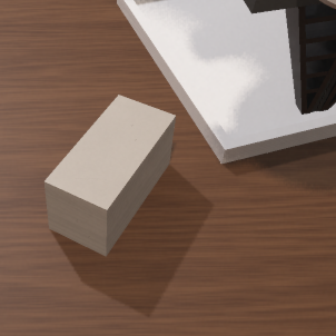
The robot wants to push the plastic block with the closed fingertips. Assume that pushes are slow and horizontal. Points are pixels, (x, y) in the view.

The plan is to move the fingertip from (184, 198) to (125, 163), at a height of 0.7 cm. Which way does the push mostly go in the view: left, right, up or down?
left

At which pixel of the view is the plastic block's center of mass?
(112, 171)

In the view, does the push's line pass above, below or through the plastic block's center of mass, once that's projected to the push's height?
Above it

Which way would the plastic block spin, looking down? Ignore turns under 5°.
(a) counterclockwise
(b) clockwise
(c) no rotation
a
